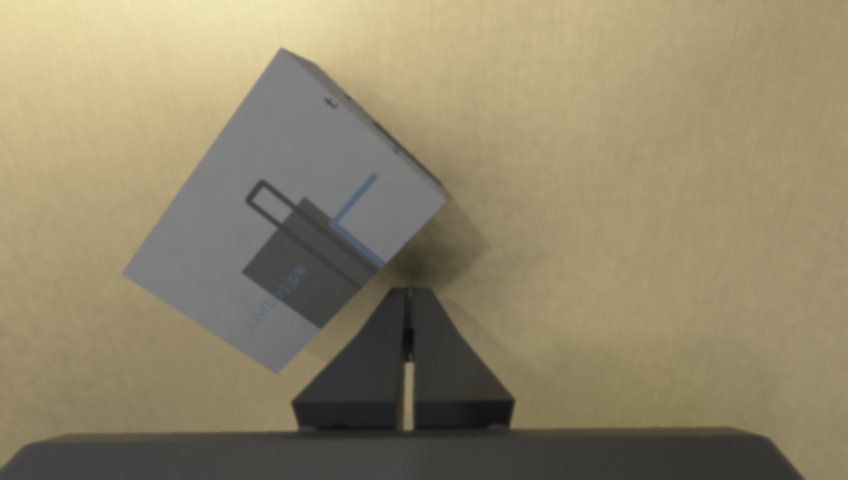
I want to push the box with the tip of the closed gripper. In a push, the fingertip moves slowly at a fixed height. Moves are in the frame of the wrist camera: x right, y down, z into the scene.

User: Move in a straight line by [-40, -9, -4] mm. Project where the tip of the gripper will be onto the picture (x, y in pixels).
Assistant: [295, 280]

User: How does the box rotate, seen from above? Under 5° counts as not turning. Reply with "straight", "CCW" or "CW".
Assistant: CW
